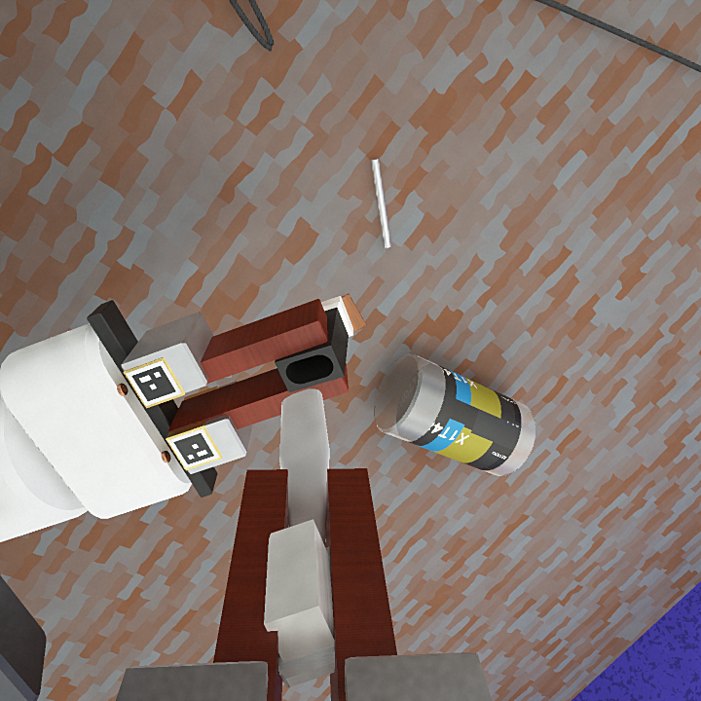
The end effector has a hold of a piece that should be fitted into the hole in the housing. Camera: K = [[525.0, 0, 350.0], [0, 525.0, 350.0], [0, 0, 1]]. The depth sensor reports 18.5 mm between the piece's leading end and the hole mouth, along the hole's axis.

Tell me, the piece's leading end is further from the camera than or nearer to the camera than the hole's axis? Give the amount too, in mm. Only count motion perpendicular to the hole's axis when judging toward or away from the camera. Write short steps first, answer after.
Leading end at (301, 395), hole at (309, 369)
Gap along the axis ≈ 18.5 mm
Pushed straight in, it lands at (307, 369)
Its miss has a component of 0.1 px nearer to the camera
Scale that way ≈ 2.28 px/mm
Offset = 0.1 / 2.28 = 0.0 mm
Final answer: 0.0 mm

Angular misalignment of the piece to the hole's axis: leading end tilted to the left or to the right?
Left

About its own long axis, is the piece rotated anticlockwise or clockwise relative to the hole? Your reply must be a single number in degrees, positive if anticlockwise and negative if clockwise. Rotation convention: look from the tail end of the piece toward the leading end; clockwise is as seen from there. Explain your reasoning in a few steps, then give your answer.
Across its leading end, its midline runs from (290, 399) to (313, 391)
Matched to the hole, that would run from (290, 400) to (313, 391)
So it's rolled about 2° clockwise
Final answer: -2

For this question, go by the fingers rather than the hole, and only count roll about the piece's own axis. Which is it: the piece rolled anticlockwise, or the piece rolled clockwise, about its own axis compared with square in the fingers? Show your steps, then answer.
Across its leading end, its midline runs from (290, 399) to (313, 391)
Square in the fingers, that would run from (289, 395) to (314, 395)
So it's rolled about 20° anticlockwise
Final answer: Anticlockwise

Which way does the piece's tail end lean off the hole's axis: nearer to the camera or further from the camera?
Nearer

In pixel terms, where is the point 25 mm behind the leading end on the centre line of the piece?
(303, 430)

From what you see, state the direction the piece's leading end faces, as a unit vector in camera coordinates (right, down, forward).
[-0.11, -0.34, 0.93]

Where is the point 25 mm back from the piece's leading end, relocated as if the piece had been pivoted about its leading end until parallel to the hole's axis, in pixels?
(291, 440)
